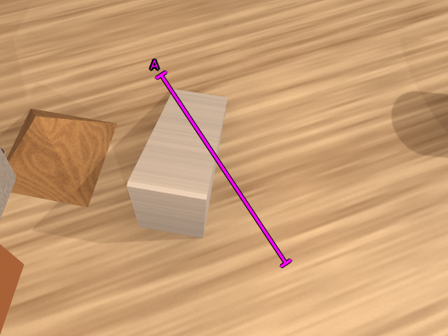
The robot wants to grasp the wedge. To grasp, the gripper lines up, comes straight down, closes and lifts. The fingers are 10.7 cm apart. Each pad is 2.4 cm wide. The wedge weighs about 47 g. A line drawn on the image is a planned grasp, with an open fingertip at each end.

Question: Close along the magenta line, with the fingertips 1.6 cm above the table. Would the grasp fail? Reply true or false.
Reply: true
